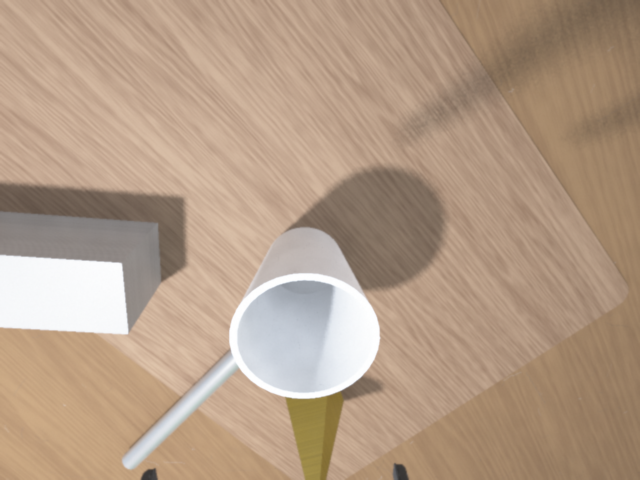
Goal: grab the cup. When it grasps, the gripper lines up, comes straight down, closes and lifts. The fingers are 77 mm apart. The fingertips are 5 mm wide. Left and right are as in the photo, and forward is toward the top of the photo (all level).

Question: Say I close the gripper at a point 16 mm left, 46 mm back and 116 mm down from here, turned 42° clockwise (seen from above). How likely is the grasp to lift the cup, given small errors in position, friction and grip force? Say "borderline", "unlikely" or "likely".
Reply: unlikely
